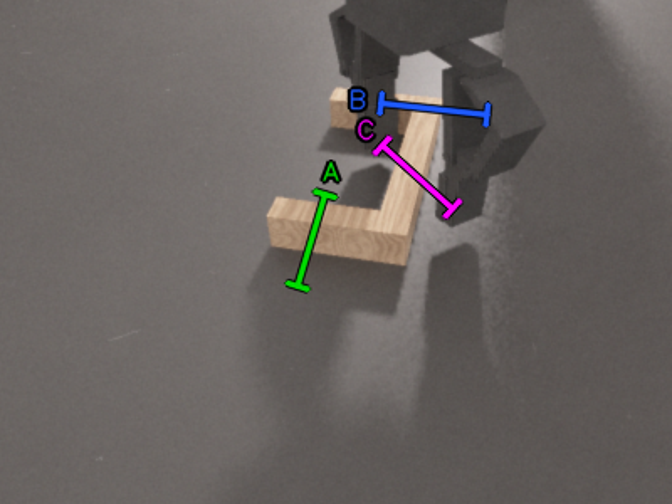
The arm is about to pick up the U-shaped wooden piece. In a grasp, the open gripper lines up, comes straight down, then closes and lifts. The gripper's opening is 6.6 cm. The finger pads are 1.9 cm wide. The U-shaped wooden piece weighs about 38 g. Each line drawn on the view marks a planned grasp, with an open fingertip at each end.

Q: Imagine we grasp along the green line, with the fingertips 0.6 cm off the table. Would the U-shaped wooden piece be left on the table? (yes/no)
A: no
